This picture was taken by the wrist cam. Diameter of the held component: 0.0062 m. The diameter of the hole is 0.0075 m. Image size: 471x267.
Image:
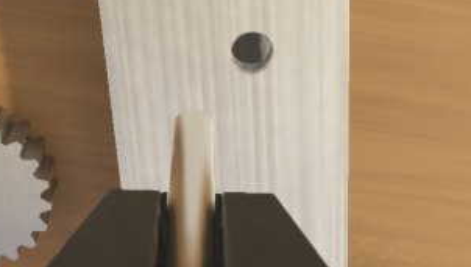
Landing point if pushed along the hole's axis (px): (195, 50)
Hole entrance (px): (251, 52)
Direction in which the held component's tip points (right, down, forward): [0.04, -0.50, 0.87]
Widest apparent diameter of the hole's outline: 41 px
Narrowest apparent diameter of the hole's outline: 38 px

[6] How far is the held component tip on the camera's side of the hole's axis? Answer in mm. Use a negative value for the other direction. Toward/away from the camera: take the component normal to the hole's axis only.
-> 1.2

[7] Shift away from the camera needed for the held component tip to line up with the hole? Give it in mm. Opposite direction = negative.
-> 1.2
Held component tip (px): (193, 127)
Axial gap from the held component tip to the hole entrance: 33.5 mm

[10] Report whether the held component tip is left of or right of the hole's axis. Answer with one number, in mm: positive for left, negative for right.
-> 10.3
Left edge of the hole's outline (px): (231, 53)

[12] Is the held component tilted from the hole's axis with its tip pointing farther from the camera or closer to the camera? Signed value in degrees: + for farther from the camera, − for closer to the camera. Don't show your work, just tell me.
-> 0
